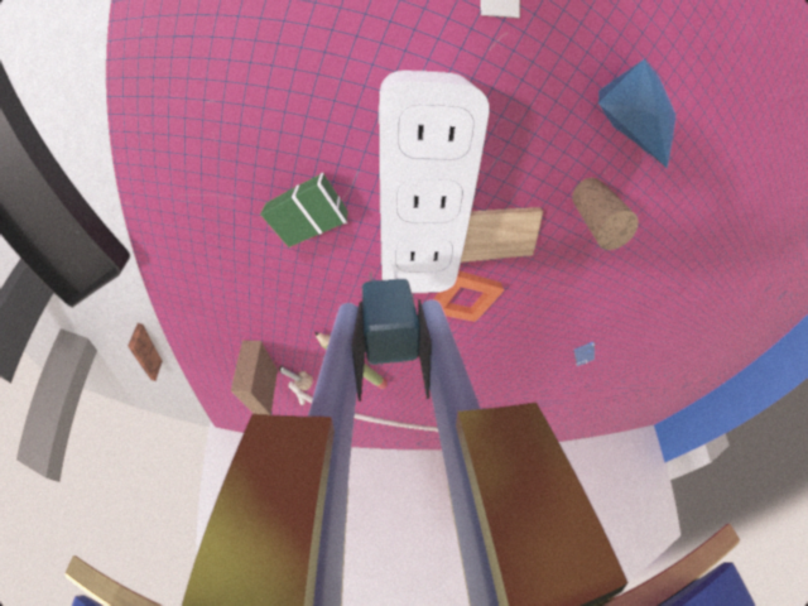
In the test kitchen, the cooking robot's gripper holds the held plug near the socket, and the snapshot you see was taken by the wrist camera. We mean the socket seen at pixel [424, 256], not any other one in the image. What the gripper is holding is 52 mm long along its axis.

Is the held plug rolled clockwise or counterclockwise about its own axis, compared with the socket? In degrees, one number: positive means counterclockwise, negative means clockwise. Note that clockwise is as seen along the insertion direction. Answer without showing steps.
1
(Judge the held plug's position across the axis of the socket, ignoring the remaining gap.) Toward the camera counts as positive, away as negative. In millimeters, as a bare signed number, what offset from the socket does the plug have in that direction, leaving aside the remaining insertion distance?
-3
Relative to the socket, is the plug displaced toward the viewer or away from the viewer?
Away from the viewer
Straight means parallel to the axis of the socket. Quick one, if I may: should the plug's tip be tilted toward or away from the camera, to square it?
Toward
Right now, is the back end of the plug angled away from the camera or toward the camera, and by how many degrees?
Toward the camera, 13 degrees
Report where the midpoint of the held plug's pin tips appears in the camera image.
(383, 275)
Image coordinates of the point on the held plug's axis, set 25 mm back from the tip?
(387, 305)
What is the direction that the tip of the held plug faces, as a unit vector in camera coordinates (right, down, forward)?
[-0.13, -0.61, 0.78]
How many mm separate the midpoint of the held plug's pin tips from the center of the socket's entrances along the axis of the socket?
9 mm
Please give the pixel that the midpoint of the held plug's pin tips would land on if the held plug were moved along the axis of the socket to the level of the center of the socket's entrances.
(382, 263)
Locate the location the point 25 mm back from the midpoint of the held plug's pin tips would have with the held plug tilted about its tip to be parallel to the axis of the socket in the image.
(383, 313)
